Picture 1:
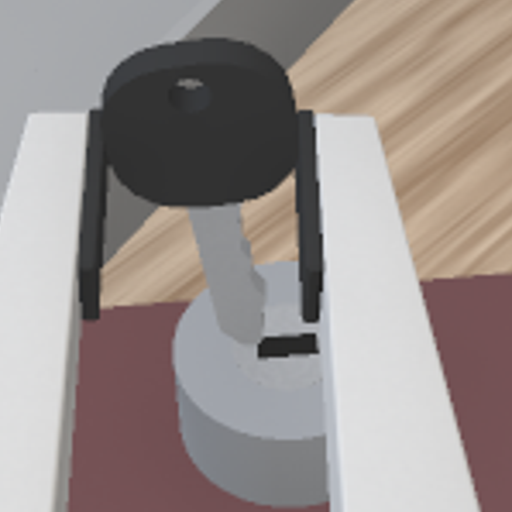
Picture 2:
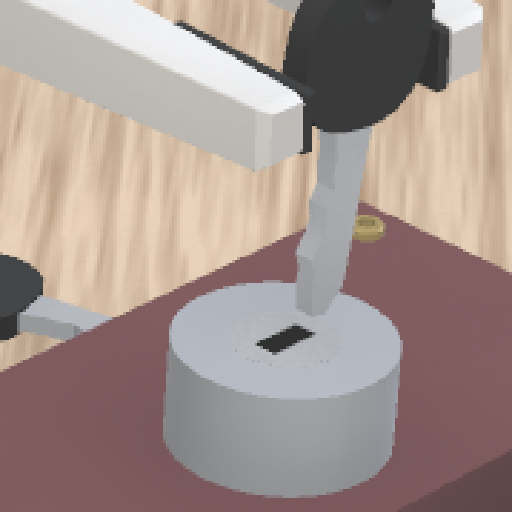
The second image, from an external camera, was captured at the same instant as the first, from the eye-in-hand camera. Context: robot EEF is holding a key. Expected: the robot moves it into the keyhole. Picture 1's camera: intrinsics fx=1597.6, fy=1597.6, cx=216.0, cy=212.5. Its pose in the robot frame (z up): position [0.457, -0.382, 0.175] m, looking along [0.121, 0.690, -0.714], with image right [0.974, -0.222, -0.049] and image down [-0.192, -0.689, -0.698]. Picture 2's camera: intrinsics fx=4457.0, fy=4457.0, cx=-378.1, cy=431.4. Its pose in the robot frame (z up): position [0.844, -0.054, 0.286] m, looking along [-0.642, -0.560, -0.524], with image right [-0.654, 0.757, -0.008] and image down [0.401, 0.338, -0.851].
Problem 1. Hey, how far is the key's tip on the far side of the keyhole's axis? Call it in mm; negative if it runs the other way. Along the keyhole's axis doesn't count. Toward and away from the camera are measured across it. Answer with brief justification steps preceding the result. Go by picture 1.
Picture 1: lower end at (252, 335), keyhole at (287, 346)
Picture 2: lower end at (310, 310), keyhole at (285, 339)
Let g be the gap along the axis, d the offset away from picture 1's camera, and s the offset to the right in picture 1
s ≈ -3.7 mm
In picture 1 it looks 1.2 mm out along the axis: 0.64 g + 0.77 d + 0.01 s = 1.2
In picture 2 it looks 3.3 mm out along the axis: 0.86 g - 0.35 d - 0.36 s = 3.3
Solving: g = 2.2 mm, d = -0.2 mm
Answer: -0.2
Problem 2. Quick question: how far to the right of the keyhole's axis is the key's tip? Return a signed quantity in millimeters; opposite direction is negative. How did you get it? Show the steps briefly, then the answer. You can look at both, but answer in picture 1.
Lower end at (252, 335), keyhole at (287, 346)
Gap along the axis ≈ 2.2 mm
Pushed straight in, it lands at (253, 348)
Its miss has a component of 34.2 px to the left
Scale that way ≈ 9.19 px/mm
Offset = 34.2 / 9.19 = 3.7 mm
Answer: -3.7
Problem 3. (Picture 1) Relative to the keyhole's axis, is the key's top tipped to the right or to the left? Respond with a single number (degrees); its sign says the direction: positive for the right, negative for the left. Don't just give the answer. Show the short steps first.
Lower end at (252, 335)
30 mm back along its center line: (202, 135)
If it were straight, that would be at (242, 131)
The difference has a component of 39.7 px to the left
At about 10.58 px/mm, that's 39.7 / 10.58 = 3.8 mm
Its top leans asin(3.8 / 30) = 7° that way, so its lower end points to the right
Answer: -7
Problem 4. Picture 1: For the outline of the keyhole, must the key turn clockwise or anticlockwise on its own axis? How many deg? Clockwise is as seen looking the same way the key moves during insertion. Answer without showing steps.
4° anticlockwise
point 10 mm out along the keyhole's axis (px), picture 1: (285, 284)
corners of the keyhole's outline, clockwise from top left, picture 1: (256, 338), (316, 332), (319, 354), (258, 359)
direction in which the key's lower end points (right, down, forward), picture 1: [0.17, 0.69, 0.71]
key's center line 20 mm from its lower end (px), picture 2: (340, 142)
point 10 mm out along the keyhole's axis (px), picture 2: (291, 258)
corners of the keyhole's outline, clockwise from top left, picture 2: (254, 344), (295, 323), (316, 334), (274, 354)
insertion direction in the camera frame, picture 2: [0.01, 0.85, 0.52]
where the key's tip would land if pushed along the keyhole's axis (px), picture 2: (308, 328)
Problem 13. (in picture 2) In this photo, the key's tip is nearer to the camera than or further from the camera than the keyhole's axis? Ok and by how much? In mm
2.8 mm further
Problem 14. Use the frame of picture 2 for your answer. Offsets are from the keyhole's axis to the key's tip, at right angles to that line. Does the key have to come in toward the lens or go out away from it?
in
